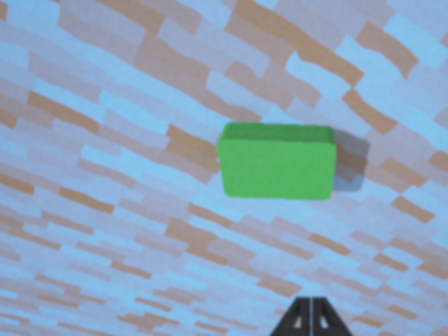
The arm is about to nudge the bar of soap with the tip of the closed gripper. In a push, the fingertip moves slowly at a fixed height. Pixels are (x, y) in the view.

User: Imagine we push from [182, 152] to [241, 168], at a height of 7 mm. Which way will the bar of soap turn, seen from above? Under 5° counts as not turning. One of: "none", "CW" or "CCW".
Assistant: CCW

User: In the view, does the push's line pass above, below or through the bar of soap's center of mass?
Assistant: Below it

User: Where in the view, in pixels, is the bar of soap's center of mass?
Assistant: [278, 162]

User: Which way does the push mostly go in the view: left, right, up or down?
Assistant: right
